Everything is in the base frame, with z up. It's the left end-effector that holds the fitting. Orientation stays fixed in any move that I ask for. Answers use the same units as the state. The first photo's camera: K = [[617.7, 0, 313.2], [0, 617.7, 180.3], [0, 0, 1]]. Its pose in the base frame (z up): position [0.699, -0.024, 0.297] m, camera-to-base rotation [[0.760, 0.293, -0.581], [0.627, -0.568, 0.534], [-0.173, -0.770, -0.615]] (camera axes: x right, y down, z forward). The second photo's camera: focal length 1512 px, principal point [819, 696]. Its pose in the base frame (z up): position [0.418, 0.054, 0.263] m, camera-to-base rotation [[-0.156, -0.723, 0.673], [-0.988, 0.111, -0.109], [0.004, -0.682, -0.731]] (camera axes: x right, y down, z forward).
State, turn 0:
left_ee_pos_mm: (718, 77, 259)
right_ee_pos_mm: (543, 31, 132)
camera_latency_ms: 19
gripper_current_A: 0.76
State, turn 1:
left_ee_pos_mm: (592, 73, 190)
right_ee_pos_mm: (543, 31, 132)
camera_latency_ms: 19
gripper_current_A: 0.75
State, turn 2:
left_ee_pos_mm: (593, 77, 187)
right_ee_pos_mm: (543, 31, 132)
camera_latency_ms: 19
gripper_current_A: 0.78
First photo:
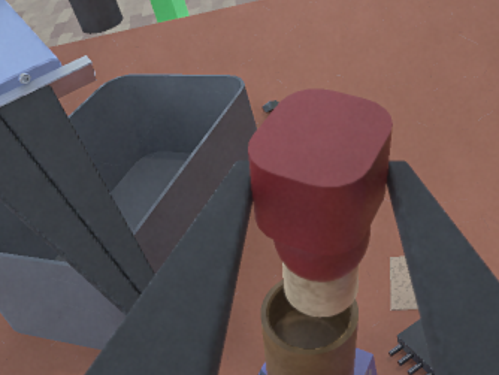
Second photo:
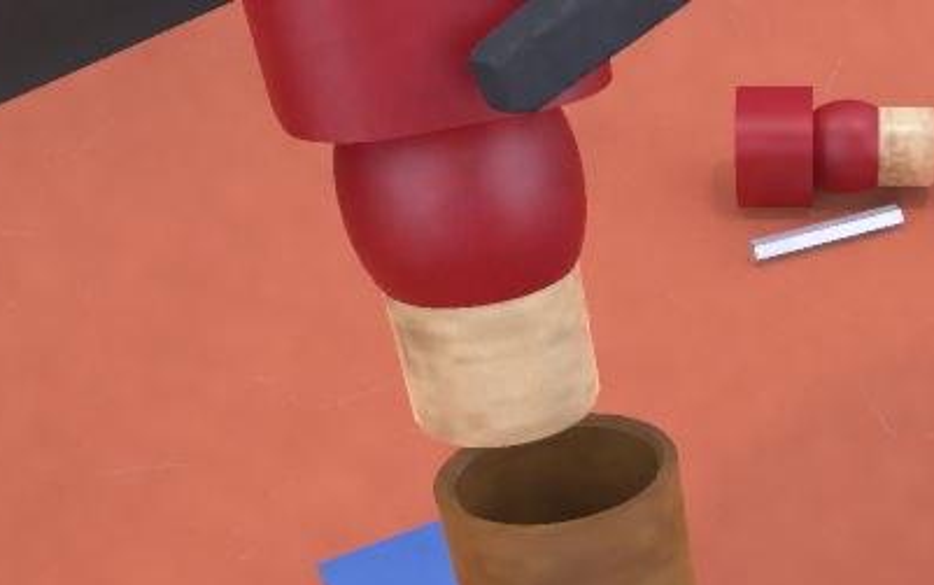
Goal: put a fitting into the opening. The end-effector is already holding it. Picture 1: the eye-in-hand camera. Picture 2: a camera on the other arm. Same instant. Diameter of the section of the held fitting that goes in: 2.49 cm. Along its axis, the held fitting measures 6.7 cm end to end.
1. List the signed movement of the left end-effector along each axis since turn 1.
(1, 4, -3)
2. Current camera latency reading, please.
19 ms
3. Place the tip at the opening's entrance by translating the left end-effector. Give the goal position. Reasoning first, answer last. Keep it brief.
Now at (593, 77, 187)
Move by (-3, -5, -9)
x: 593 - 3 = 590
y: 77 - 5 = 72
z: 187 - 9 = 178
=> (590, 72, 178)
